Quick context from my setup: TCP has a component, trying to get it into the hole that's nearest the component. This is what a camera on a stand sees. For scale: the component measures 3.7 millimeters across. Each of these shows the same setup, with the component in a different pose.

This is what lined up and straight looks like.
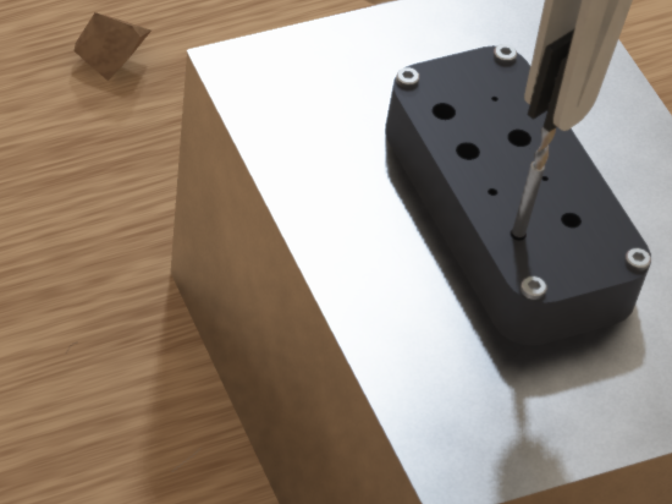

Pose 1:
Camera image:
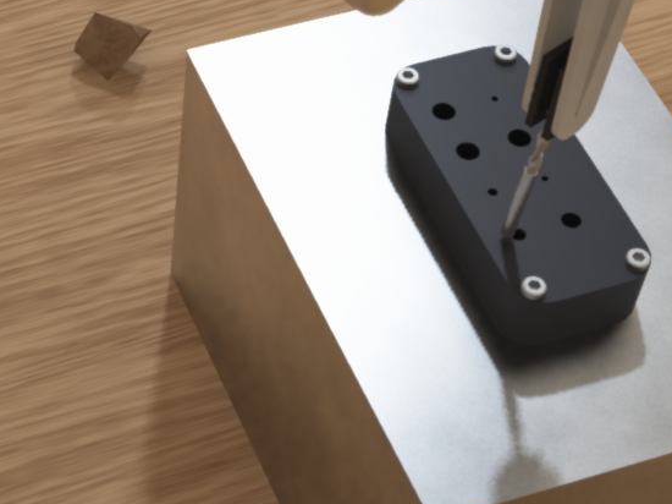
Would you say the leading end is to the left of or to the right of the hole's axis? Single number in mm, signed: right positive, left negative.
-2.9
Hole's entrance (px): (518, 234)

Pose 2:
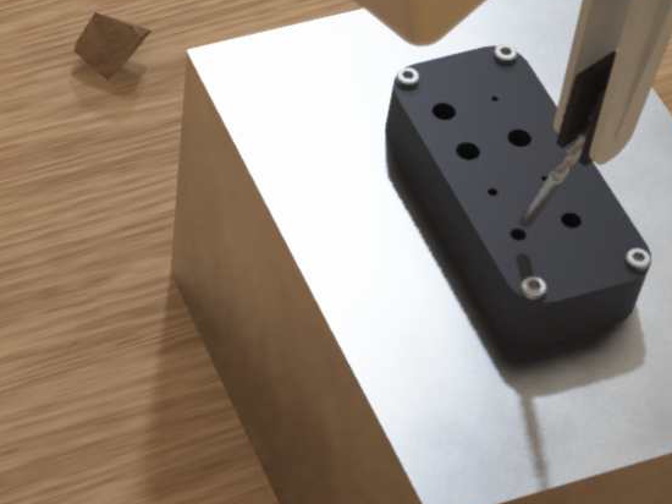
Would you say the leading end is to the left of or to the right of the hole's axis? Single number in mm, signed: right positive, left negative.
0.9
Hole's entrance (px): (518, 234)
